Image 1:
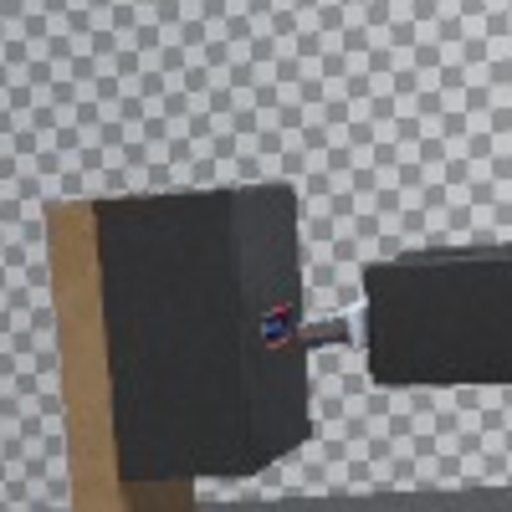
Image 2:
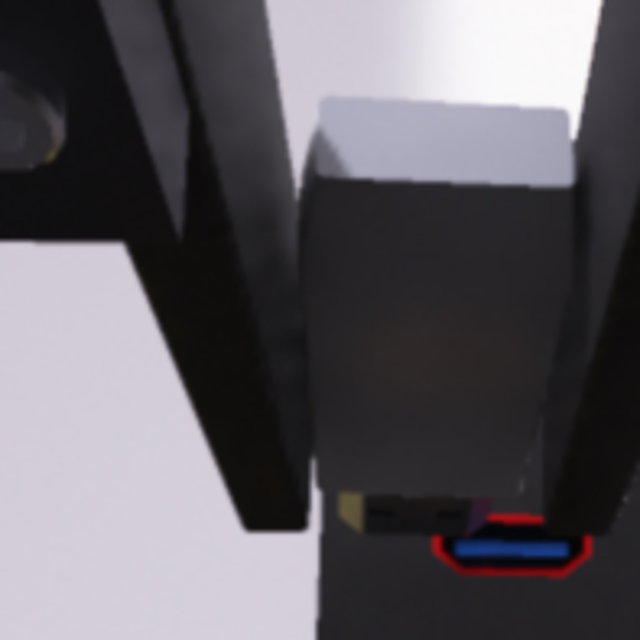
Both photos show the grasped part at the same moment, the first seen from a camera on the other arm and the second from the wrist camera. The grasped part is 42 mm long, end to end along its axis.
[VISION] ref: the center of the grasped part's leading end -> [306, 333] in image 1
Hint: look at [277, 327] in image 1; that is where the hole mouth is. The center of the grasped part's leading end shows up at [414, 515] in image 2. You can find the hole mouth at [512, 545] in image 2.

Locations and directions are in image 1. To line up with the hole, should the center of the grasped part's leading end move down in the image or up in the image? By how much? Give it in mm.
up, 1.4 mm

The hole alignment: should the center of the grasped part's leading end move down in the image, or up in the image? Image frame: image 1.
up

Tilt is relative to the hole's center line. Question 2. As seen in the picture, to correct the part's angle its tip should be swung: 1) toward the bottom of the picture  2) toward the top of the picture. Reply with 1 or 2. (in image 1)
2

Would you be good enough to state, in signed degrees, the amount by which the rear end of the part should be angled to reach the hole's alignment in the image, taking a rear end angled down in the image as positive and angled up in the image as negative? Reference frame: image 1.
+8°

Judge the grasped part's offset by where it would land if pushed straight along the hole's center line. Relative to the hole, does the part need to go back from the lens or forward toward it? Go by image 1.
Back from the lens, 9.8 mm.

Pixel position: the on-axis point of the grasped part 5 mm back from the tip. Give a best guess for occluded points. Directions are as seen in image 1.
[334, 328]

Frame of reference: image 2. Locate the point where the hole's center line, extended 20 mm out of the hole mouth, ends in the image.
[531, 459]

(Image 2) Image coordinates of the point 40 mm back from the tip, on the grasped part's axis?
[442, 174]

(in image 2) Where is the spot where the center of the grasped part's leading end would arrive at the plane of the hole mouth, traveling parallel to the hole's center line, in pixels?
[414, 547]

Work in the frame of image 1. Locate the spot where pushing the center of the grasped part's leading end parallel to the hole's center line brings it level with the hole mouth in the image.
[261, 335]

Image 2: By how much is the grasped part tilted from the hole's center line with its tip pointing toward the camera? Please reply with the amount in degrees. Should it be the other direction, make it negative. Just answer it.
+8

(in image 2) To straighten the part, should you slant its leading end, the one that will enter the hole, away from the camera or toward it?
away
